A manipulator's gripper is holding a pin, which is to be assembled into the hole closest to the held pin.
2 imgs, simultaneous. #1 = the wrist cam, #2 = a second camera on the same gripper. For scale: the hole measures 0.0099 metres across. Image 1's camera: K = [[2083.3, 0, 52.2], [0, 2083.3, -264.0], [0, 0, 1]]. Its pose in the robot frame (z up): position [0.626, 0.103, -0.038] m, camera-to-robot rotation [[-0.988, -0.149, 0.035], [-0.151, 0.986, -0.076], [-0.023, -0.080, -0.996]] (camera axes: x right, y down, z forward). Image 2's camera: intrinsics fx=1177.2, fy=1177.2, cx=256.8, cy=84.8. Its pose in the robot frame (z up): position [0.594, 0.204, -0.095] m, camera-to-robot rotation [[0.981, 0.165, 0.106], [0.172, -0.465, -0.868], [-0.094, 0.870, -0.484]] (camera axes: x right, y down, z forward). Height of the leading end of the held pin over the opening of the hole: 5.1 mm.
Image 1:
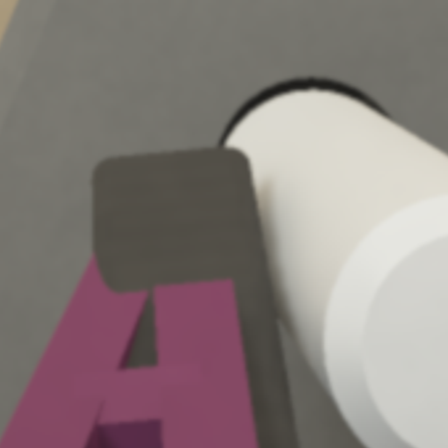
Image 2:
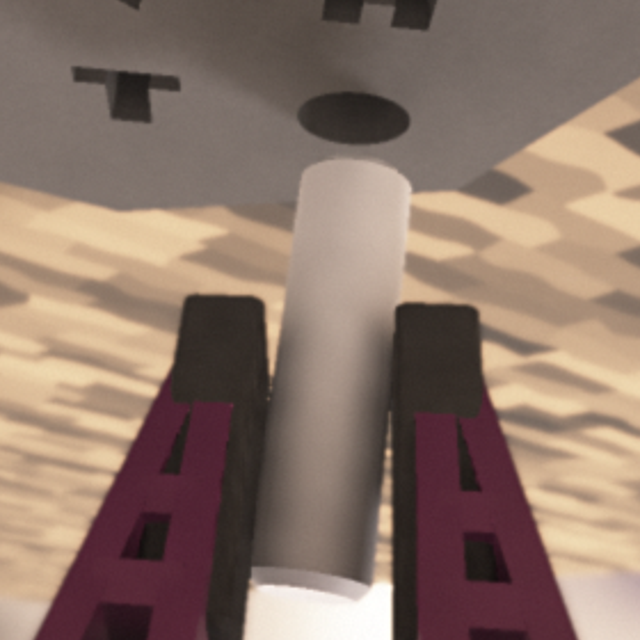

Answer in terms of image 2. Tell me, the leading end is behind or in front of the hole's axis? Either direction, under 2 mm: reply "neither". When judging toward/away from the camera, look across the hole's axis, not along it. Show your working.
Leading end at [357, 173], hole at [353, 119]
Gap along the axis ≈ 5.1 mm
Pushed straight in, it lands at [360, 120]
Its miss has a component of 1.0 px away from the viewer
Scale that way ≈ 5.33 px/mm
Offset = 1.0 / 5.33 = 0.2 mm
Final answer: neither
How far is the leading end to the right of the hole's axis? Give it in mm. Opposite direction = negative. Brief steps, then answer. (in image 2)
Leading end at [357, 173], hole at [353, 119]
Gap along the axis ≈ 5.1 mm
Pushed straight in, it lands at [360, 120]
Its miss has a component of 7.0 px to the right
Scale that way ≈ 11.51 px/mm
Offset = 7.0 / 11.51 = 0.6 mm
Final answer: 0.6
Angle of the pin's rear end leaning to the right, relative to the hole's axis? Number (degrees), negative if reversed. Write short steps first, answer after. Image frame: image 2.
Leading end at [357, 173]
30 mm back along its center line: [313, 543]
If it were straight, that would be at [335, 547]
The difference has a component of 22.7 px to the left
At about 13.81 px/mm, that's 22.7 / 13.81 = 1.6 mm
Its rear end leans asin(1.6 / 30) = 3° that way, so its leading end points to the right
Final answer: -3
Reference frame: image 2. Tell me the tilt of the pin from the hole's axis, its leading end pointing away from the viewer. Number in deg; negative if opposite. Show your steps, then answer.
Leading end at [357, 173]
30 mm back along its center line: [313, 543]
If it were straight, that would be at [335, 547]
The difference has a component of 1.1 px toward the viewer
At about 2.06 px/mm, that's 1.1 / 2.06 = 0.5 mm
Its rear end leans asin(0.5 / 30) = 1° that way, so its leading end points away from the viewer
Final answer: 1
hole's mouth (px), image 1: [312, 177]
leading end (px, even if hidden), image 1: [309, 188]
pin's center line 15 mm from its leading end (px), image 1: [367, 243]
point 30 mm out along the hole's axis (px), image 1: [397, 287]
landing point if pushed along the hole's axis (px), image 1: [299, 174]
